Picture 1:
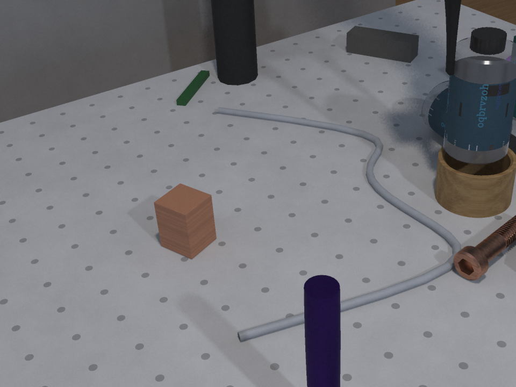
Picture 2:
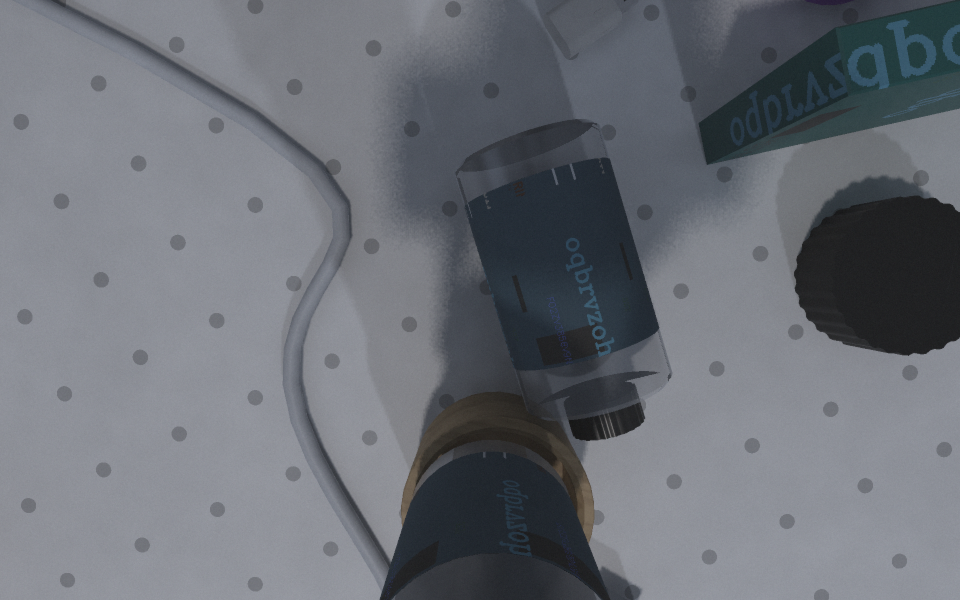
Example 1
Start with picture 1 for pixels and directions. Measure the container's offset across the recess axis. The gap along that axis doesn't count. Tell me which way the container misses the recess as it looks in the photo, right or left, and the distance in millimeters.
Left, 3 millimeters
